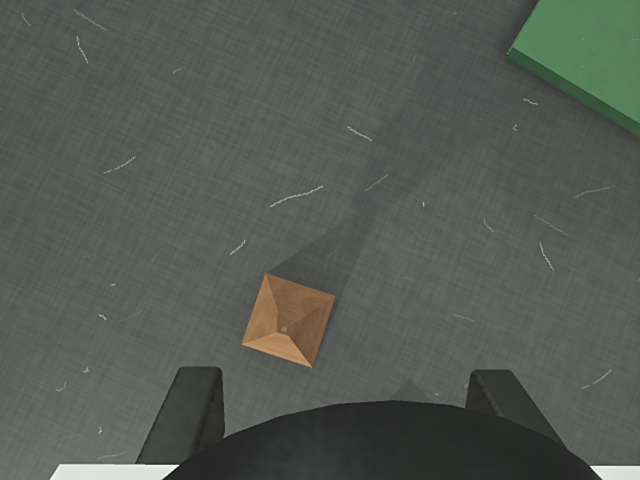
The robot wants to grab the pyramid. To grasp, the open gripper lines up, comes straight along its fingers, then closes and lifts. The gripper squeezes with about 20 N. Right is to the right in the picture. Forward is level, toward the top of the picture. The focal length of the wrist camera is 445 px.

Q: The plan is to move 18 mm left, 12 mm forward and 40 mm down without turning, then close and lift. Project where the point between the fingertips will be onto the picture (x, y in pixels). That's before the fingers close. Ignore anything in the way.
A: (282, 334)

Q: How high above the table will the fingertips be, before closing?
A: 18 mm

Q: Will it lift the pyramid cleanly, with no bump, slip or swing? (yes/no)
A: yes

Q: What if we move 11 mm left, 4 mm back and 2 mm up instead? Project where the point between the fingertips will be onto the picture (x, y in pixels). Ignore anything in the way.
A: (302, 414)
